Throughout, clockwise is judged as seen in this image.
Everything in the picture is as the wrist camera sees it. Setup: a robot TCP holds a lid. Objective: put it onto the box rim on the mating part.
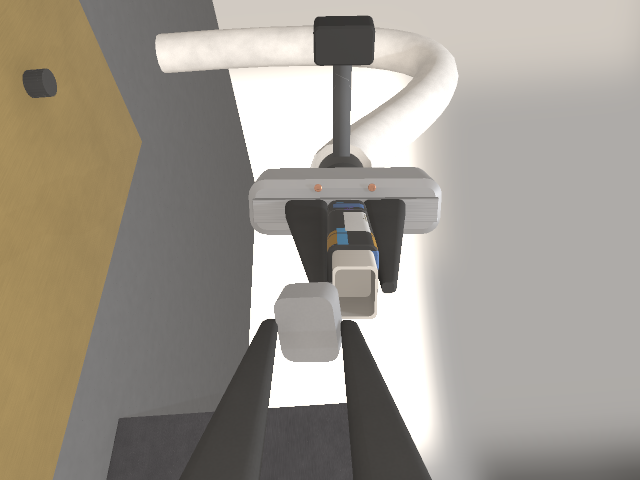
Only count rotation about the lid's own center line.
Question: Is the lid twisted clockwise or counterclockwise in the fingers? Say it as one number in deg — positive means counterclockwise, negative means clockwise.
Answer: 9

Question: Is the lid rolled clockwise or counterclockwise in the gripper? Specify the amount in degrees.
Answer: Counterclockwise, 9°
